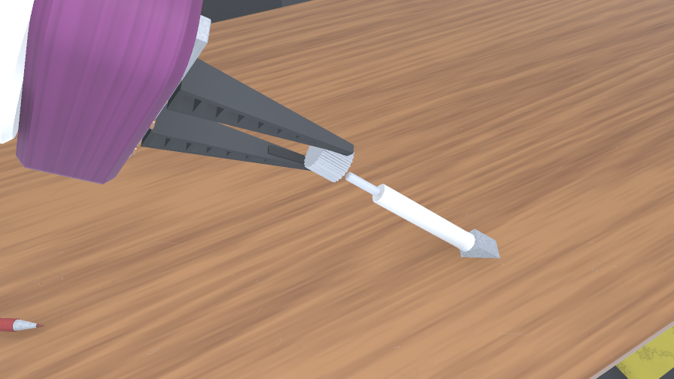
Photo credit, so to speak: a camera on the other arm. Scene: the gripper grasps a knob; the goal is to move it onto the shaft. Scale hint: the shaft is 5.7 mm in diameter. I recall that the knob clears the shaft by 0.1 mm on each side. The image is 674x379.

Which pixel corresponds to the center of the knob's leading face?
(341, 164)
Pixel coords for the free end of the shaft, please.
(347, 175)
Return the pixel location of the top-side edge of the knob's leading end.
(351, 147)
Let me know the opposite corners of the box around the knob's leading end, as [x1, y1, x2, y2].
[330, 147, 353, 180]
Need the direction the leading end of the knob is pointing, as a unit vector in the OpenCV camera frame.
[0.80, 0.43, 0.42]
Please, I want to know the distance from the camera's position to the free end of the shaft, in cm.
29.4 cm
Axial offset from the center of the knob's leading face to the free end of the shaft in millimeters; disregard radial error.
9.6 mm
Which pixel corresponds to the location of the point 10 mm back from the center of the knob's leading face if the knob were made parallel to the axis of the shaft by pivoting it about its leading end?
(328, 156)
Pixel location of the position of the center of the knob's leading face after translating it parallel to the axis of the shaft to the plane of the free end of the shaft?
(354, 171)
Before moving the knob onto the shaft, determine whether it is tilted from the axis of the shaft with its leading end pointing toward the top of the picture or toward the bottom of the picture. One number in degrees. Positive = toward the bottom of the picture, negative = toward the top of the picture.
0
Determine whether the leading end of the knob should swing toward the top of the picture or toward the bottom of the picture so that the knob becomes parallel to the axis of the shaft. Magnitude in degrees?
0°
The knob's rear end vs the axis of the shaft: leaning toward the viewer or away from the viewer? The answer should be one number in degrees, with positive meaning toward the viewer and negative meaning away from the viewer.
0
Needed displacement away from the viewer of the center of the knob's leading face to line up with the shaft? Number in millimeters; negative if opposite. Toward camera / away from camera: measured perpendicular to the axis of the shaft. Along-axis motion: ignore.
5.7
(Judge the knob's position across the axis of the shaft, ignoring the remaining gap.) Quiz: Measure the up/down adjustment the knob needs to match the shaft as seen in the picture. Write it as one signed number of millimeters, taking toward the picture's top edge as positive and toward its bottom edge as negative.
-4.3 mm
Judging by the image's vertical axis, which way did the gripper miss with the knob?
Up
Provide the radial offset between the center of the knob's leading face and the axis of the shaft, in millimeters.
7.2
